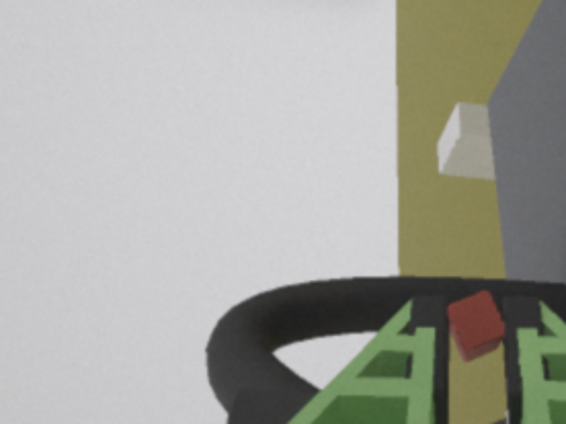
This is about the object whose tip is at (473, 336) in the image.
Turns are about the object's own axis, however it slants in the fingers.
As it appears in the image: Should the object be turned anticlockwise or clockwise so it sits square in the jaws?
clockwise
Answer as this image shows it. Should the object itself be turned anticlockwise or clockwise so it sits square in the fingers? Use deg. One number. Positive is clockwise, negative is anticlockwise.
23
